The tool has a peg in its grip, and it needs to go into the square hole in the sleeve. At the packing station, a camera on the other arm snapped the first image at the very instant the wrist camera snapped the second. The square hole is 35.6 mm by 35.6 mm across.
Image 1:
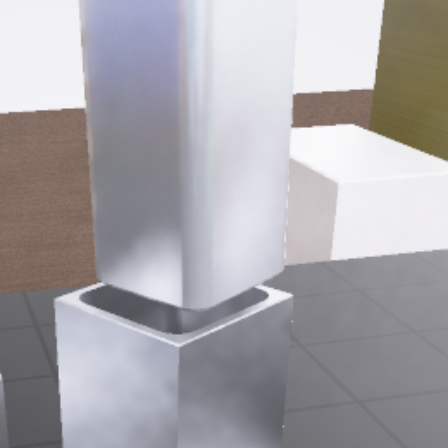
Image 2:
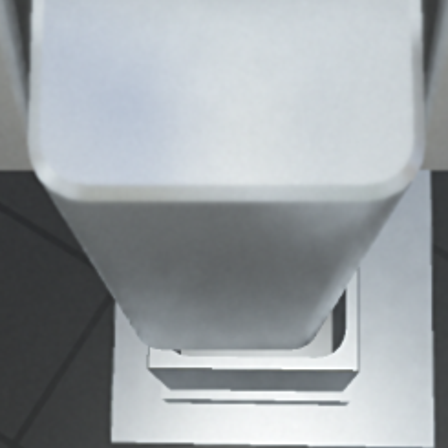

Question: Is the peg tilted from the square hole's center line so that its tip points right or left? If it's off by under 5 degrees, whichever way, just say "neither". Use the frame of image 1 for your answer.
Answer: neither
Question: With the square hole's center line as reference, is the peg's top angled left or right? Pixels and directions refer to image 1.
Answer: Left
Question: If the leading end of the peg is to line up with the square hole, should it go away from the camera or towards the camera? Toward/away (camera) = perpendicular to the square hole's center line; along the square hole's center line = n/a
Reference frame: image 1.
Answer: Towards
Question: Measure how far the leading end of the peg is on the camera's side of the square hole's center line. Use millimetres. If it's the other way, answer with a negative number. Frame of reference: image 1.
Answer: -3.6
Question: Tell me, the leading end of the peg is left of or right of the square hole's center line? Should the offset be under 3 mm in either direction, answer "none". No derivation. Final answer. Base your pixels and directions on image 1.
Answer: Right
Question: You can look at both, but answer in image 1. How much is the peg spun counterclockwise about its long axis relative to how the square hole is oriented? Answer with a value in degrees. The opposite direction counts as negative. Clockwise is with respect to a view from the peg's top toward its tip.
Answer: 1.0
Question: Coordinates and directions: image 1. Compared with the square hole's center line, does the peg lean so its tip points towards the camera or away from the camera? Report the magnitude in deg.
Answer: Away, 1.7 degrees
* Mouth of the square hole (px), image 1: (173, 296)
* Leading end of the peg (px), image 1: (189, 276)
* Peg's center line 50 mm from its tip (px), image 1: (188, 54)
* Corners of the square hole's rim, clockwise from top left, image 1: (69, 297), (169, 261), (278, 294), (178, 338)
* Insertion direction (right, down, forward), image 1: [0.03, 0.87, 0.49]
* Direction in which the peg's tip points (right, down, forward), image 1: [0.06, 0.86, 0.51]
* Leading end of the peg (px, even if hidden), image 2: (226, 259)
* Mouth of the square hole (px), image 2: (254, 266)
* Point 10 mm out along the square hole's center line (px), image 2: (253, 255)
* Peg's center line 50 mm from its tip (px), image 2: (226, 189)
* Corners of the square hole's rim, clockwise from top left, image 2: (165, 177), (346, 178), (346, 358), (160, 356)
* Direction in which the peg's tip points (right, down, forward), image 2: [0.00, 0.16, 0.99]
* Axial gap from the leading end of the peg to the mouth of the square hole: 3.7 mm
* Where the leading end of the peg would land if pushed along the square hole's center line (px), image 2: (227, 263)
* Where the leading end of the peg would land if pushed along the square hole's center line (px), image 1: (189, 290)
